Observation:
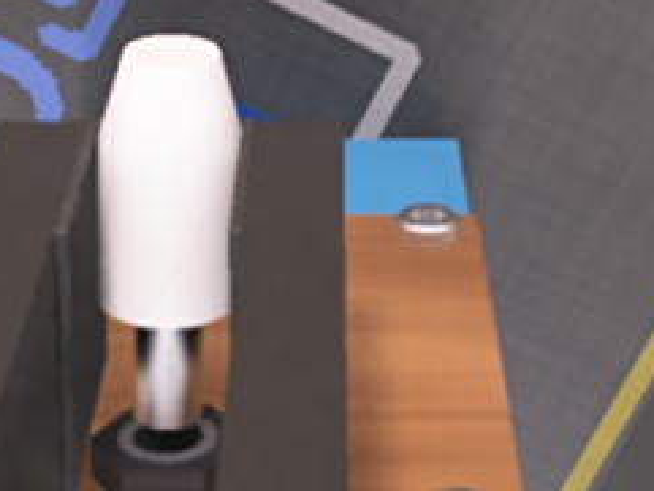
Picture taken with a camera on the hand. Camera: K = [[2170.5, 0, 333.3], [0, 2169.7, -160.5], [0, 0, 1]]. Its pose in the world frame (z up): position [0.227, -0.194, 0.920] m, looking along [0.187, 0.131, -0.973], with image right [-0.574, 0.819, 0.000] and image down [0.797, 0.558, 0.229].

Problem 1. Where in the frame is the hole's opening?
[168, 437]
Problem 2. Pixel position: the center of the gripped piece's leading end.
[167, 421]
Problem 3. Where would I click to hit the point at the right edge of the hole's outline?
[204, 435]
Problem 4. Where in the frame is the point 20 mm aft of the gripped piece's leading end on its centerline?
[170, 189]
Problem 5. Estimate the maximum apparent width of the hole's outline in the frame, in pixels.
72
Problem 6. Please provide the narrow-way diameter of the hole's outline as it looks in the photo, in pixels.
35
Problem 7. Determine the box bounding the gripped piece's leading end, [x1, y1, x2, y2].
[143, 409, 190, 433]
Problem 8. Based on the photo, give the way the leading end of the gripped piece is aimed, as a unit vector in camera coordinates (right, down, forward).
[-0.03, 0.97, 0.25]
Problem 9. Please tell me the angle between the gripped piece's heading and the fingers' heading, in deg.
88.6
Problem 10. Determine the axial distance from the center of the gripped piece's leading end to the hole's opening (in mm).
1.4
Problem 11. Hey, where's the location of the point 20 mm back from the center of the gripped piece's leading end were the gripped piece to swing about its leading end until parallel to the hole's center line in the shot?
[162, 187]
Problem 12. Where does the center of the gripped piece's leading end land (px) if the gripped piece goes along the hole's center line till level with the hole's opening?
[167, 437]
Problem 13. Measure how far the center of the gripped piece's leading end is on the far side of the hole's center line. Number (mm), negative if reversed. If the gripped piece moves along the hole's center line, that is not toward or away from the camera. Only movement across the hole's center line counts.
0.0
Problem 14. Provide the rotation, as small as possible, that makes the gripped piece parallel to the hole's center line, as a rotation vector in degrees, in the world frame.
[1, -1, 2]
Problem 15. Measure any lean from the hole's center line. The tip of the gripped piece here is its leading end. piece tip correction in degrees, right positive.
1.7
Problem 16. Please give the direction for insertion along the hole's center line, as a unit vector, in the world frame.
[0.82, 0.57, 0.00]
